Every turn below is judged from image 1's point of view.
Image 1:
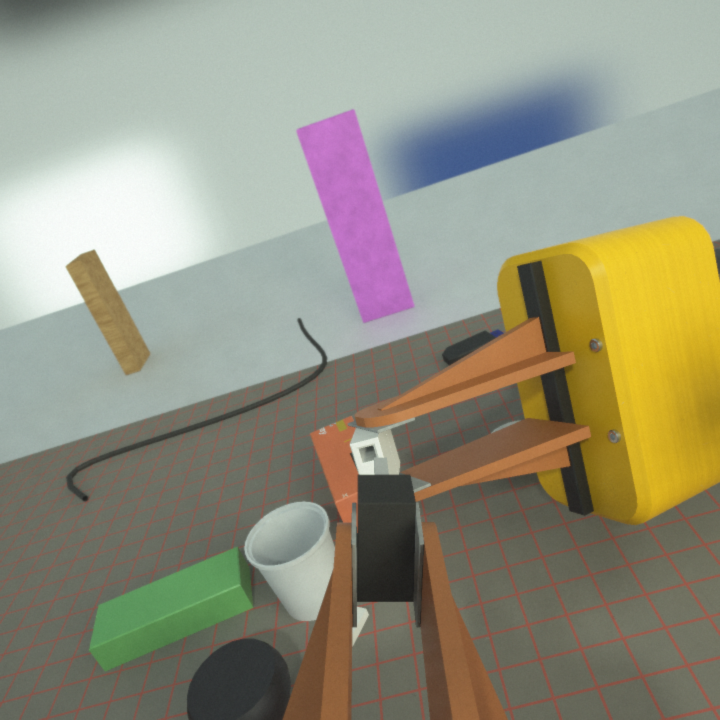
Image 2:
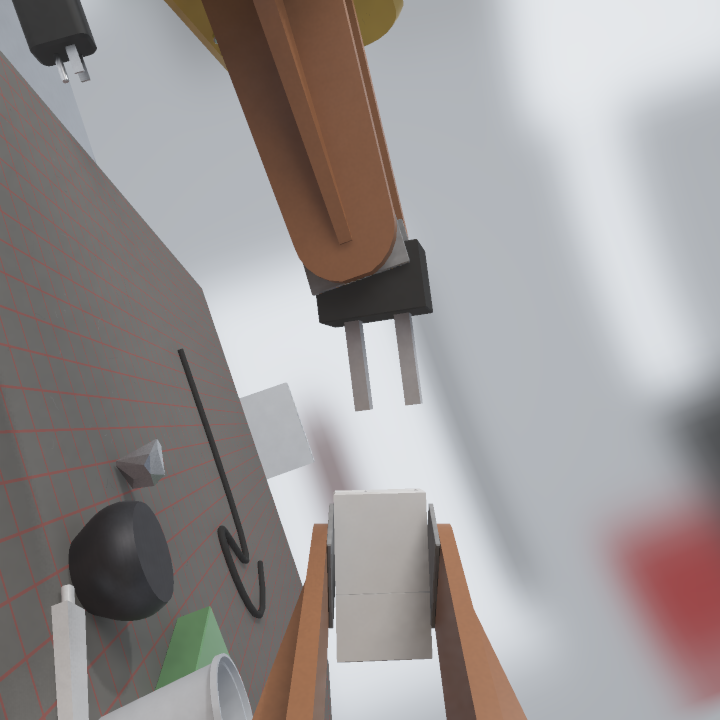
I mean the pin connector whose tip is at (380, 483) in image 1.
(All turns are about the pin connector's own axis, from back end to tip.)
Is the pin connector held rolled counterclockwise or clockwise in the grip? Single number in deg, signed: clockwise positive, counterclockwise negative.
0
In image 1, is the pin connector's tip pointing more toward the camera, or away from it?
away
